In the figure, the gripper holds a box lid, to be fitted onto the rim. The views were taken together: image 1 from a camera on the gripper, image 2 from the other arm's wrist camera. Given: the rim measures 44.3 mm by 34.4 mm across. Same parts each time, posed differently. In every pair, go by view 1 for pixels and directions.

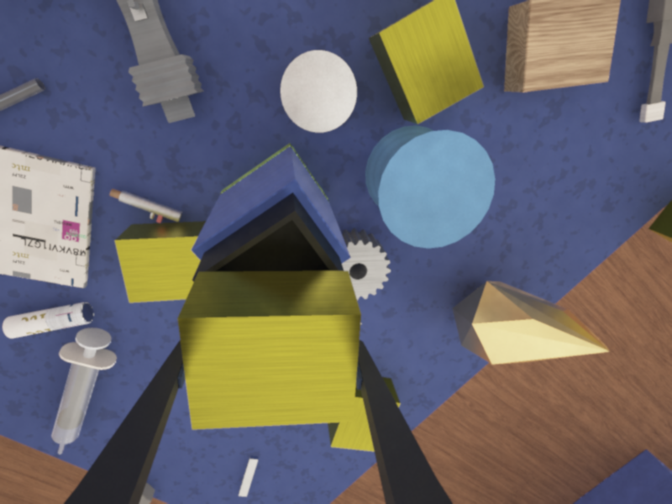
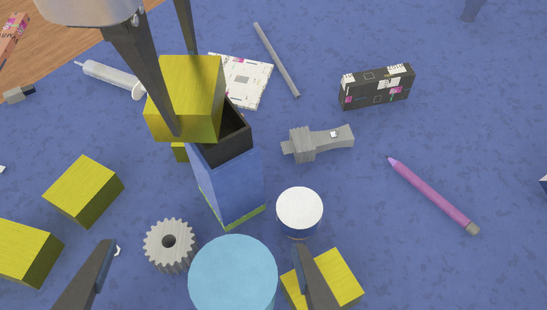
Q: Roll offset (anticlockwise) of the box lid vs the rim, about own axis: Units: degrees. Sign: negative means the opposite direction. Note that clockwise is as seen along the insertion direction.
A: -35.3

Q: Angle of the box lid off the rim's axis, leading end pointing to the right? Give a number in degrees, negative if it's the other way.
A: 1.0

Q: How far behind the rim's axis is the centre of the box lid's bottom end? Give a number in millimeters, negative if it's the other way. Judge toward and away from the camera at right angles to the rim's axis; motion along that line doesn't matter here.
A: 13.4

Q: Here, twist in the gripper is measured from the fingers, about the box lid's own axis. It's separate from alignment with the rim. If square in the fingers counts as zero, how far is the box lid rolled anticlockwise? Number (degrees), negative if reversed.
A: 3.4

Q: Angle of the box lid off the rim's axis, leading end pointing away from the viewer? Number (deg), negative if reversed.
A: -0.8
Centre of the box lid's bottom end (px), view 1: (275, 321)

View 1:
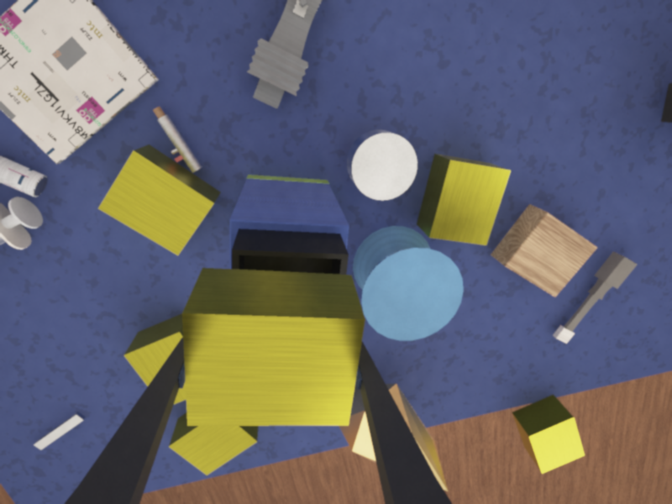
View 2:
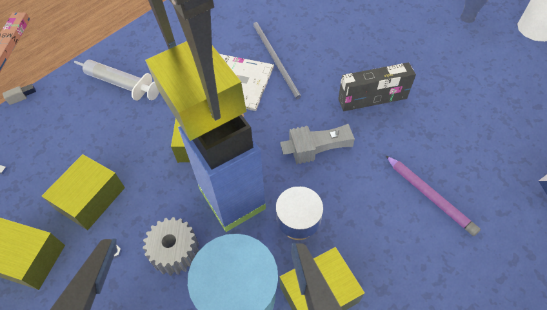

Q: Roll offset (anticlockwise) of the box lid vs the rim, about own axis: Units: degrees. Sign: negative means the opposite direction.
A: -0.7

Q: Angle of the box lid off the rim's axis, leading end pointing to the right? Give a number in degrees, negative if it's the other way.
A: 0.7

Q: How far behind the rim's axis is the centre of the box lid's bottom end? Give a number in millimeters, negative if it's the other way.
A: 4.0

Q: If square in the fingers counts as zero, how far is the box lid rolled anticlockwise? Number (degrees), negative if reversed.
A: -0.3

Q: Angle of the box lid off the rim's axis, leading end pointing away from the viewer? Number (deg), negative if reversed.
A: -2.0
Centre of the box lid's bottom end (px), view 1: (276, 321)
